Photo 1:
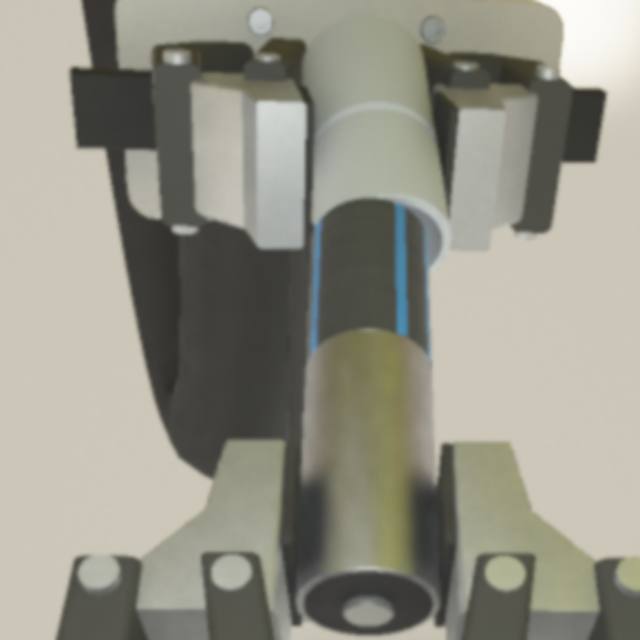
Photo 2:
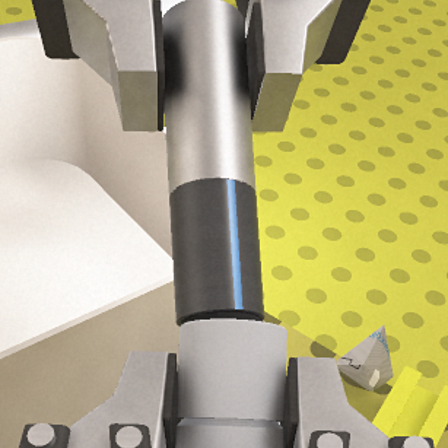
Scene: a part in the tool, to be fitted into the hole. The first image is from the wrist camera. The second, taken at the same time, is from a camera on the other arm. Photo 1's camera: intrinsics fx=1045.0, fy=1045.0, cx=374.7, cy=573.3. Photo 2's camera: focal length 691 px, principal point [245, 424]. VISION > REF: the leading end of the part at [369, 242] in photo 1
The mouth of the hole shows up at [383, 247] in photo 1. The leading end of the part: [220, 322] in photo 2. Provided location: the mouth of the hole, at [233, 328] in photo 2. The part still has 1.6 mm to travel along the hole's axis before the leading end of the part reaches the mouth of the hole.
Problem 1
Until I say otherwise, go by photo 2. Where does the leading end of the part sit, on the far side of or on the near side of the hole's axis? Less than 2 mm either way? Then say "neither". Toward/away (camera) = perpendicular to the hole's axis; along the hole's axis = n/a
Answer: Far side
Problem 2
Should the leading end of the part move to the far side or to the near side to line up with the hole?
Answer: Near side
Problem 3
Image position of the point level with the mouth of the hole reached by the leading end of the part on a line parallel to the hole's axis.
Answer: [220, 330]
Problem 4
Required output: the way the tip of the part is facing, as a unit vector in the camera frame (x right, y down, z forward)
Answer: [0.06, 0.99, -0.09]
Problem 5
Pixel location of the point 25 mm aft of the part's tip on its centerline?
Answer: [213, 205]
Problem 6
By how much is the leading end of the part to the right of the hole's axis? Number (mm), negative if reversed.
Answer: -2.7
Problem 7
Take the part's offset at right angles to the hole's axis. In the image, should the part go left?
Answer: No
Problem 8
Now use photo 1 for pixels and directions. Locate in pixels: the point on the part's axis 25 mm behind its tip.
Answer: [369, 364]
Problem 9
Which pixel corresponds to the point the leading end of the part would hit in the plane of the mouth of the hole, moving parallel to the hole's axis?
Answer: [368, 235]
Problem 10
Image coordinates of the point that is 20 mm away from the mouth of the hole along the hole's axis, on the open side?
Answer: [395, 347]
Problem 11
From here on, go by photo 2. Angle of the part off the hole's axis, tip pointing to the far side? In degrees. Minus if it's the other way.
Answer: -4
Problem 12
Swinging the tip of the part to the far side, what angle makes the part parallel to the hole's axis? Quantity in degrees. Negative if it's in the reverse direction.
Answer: 4
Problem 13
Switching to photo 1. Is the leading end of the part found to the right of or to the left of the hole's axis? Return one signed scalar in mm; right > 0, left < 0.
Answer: -2.2
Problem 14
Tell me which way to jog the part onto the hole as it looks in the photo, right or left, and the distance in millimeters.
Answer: Right, 2.2 millimeters
